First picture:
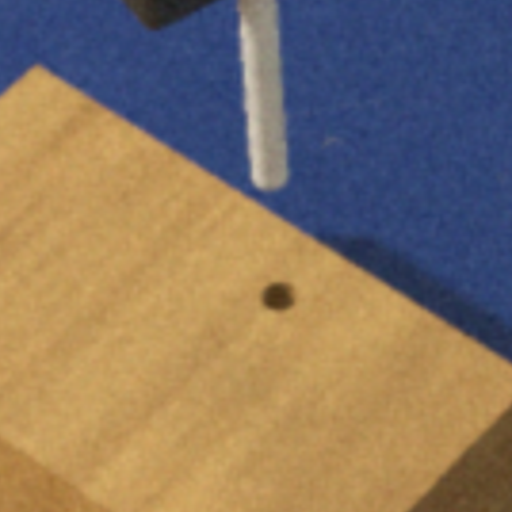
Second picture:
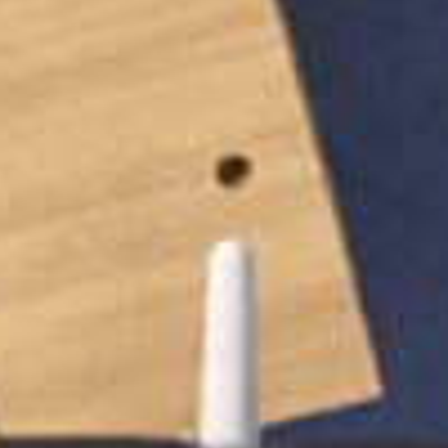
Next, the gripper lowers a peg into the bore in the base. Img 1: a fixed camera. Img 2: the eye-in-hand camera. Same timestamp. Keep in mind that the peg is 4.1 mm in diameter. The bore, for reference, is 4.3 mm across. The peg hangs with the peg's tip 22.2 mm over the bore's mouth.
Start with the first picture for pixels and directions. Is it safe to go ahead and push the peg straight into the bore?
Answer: Yes. It's lined up and straight, so guide it straight in.

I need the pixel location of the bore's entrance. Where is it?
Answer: [279, 296]

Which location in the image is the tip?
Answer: [270, 175]

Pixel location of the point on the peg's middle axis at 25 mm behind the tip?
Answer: [259, 32]

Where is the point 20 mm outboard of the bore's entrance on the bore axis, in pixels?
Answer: [270, 188]

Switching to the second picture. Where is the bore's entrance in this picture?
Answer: [234, 172]

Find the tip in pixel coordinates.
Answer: [233, 260]

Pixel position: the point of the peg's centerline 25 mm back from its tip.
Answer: [231, 412]

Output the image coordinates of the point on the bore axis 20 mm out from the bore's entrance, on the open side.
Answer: [233, 249]

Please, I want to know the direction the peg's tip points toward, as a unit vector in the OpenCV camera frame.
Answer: [0.00, -0.33, 0.94]

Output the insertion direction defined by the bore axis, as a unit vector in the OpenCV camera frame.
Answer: [0.00, -0.32, 0.95]

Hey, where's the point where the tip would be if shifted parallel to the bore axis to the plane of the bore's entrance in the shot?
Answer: [234, 172]

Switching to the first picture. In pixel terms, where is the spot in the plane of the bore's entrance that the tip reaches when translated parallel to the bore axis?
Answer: [279, 296]

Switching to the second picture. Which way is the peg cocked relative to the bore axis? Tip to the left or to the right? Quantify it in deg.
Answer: 0 degrees

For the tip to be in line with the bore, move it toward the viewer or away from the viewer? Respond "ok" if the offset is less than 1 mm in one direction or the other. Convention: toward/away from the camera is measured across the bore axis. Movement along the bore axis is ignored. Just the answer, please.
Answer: ok
